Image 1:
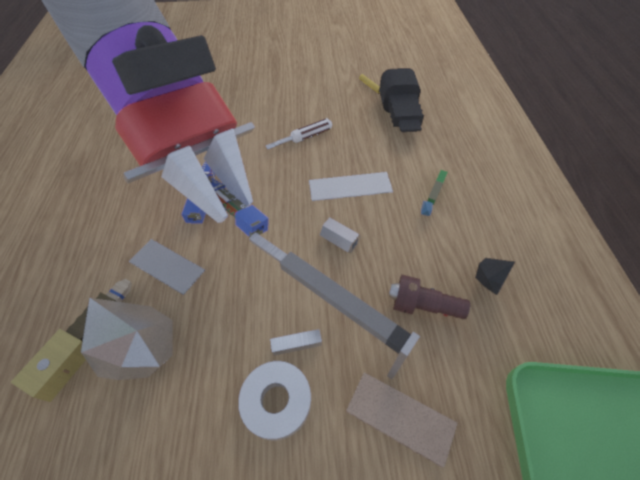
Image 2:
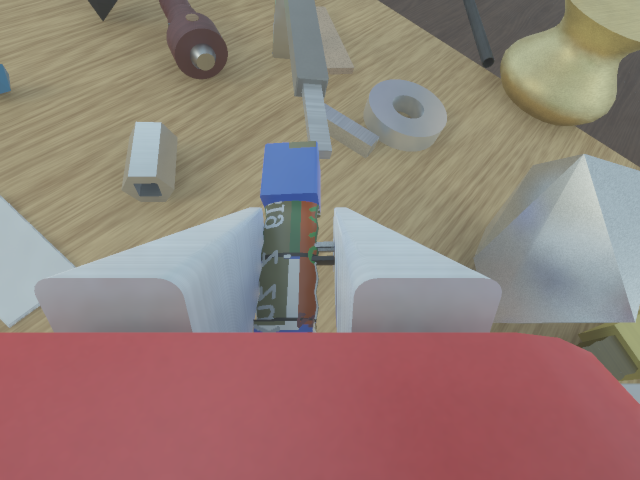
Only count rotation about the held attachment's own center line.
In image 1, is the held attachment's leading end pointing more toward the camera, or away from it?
toward
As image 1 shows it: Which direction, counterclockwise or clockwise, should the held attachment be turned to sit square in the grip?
counterclockwise
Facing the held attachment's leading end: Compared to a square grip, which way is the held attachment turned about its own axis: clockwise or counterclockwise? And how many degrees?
4.6° clockwise
